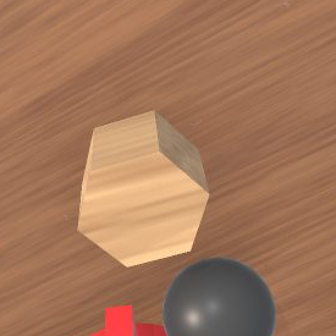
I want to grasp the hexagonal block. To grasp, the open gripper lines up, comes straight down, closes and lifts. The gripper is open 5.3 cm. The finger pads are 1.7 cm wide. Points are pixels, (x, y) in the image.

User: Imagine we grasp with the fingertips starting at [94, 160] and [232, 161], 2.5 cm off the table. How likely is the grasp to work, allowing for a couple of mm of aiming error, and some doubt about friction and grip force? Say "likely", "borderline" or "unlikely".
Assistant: unlikely
